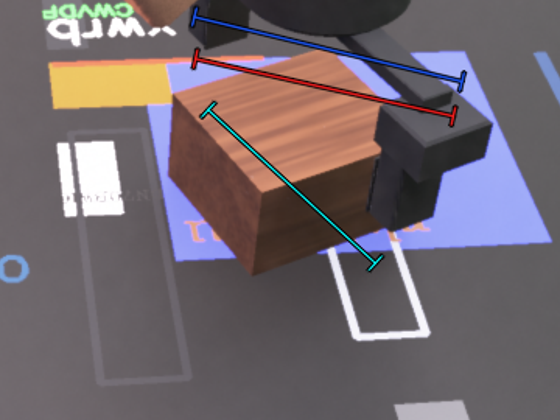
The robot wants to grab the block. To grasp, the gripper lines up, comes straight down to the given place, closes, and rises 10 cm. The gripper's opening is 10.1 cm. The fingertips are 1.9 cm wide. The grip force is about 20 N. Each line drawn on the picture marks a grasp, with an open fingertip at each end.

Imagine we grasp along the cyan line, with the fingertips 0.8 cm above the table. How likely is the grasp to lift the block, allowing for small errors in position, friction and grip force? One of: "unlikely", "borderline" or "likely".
likely
